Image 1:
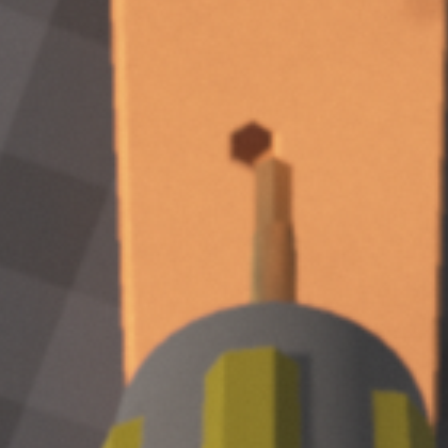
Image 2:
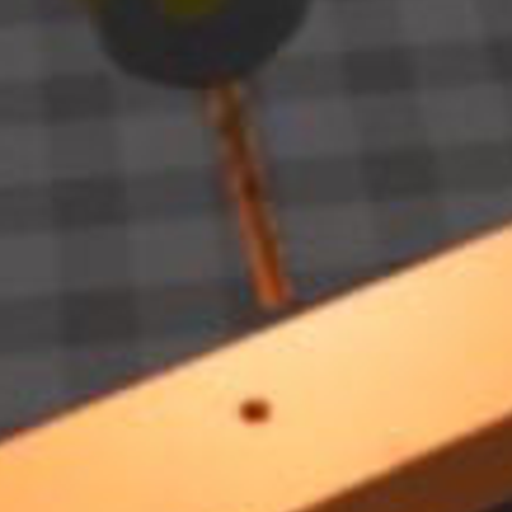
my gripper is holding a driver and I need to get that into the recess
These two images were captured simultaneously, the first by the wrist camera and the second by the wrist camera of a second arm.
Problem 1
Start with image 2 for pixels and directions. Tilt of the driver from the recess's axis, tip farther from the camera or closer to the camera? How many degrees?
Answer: 1° closer
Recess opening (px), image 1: [254, 146]
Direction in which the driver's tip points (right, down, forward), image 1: [0.00, -0.63, 0.77]
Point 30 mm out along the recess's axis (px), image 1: [288, 297]
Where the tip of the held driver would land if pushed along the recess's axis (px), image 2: [283, 400]
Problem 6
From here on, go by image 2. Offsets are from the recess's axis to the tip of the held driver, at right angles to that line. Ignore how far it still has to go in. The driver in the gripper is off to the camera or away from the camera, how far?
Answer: Away from the camera, 1.3 mm.
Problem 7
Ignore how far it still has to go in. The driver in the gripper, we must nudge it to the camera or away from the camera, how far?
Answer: To the camera, 1.3 mm.
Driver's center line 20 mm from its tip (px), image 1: [273, 315]
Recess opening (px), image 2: [255, 411]
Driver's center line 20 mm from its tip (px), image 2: [238, 147]
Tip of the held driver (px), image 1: [273, 174]
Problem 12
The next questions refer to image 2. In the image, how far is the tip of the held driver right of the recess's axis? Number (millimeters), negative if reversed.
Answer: 3.2
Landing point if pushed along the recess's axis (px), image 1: [256, 103]
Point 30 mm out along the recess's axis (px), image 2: [239, 202]
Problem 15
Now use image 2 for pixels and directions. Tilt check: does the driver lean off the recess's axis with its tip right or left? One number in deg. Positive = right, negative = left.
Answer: 8
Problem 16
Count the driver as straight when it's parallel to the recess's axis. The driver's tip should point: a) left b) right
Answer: a
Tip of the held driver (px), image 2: [277, 299]
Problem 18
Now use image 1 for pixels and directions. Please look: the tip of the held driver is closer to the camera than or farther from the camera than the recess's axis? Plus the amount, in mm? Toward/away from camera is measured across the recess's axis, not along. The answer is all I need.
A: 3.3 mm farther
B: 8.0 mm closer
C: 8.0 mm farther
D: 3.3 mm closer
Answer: D
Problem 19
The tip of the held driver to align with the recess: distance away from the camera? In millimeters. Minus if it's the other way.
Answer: 3.3
